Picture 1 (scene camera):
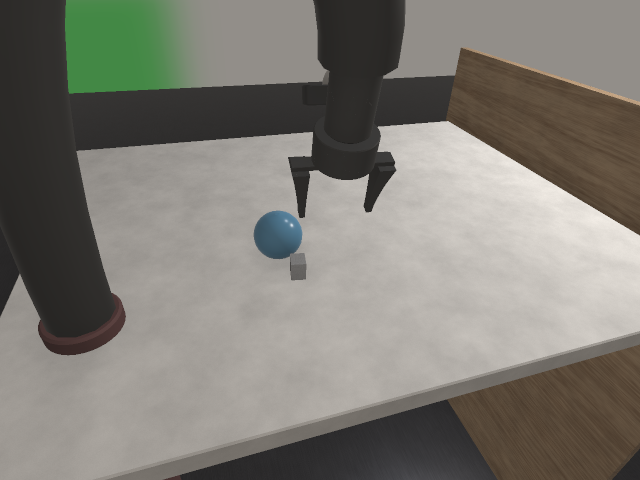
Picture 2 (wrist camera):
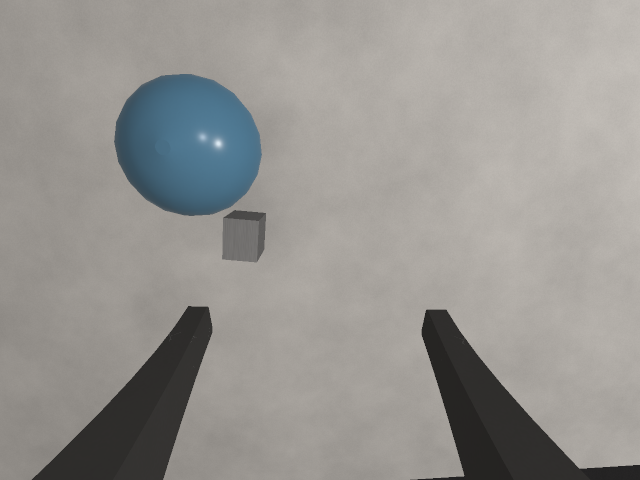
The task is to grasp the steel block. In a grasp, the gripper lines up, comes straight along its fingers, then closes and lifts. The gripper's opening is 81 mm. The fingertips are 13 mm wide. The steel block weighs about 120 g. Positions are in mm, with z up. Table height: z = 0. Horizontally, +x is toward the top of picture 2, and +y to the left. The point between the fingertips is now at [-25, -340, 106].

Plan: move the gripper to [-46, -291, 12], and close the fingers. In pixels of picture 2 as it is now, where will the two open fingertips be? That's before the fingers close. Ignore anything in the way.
[183, 279] and [305, 281]

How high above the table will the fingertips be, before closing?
12 mm

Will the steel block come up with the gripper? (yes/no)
no

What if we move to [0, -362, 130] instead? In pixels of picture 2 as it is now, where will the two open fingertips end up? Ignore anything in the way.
[255, 279] and [532, 283]

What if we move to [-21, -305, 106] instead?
[118, 308] and [333, 311]
